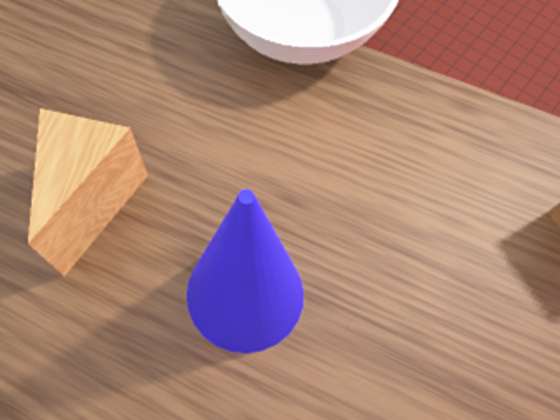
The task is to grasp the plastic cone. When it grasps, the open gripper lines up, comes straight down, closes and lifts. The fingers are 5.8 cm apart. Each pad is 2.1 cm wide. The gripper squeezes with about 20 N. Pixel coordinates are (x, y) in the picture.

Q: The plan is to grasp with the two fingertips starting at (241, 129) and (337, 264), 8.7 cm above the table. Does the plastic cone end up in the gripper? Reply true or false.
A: false
